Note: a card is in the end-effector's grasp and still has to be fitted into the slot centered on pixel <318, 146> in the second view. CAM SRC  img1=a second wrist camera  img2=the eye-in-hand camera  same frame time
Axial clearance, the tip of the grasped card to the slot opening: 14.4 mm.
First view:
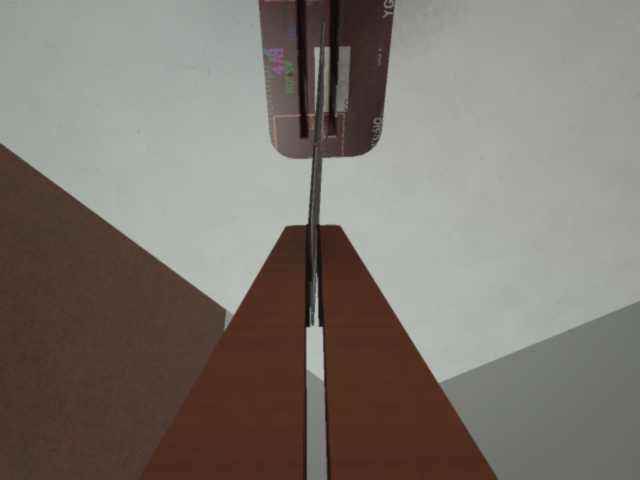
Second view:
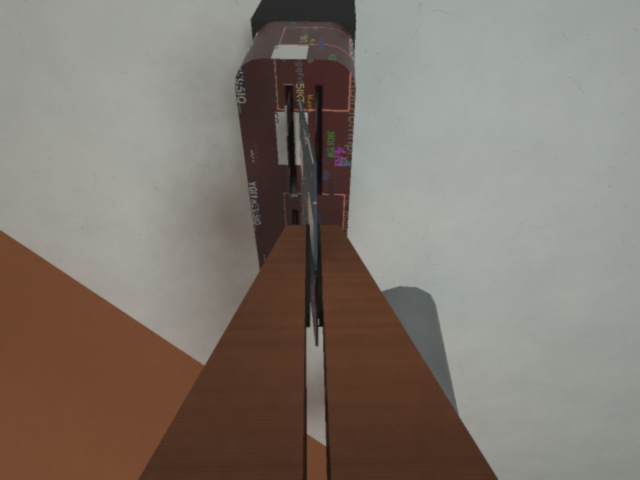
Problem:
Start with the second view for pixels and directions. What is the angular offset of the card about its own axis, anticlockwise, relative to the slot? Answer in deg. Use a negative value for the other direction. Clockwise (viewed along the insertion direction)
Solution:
0
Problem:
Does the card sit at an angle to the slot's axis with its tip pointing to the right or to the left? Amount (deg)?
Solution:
left, 5°
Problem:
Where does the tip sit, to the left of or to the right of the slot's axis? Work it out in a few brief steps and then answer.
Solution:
Tip at [301, 162], slot at [318, 146]
Gap along the axis ≈ 14.4 mm
Pushed straight in, it lands at [303, 145]
Its miss has a component of 15.0 px to the left
Scale that way ≈ 2.19 px/mm
Offset = 15.0 / 2.19 = 6.8 mm
Answer: left
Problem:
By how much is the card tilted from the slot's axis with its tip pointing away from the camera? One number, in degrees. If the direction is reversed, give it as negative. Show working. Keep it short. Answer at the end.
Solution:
If it were straight, the card would be seen about 32° from end-on
It's seen about 18° from end-on
Its rear end leans 32 - 18 = 14° nearer to the camera, so its tip points further from the camera
Answer: +14
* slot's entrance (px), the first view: [302, 74]
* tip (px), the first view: [322, 87]
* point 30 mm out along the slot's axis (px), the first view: [307, 103]
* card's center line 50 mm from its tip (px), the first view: [317, 183]
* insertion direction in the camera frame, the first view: [-0.09, -0.64, 0.76]
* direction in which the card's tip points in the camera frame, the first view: [0.04, -0.81, 0.58]
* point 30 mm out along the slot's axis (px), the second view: [315, 184]
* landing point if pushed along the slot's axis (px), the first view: [319, 74]
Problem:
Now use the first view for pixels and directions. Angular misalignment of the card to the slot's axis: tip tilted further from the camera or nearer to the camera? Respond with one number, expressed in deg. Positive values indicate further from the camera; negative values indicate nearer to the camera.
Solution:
-13
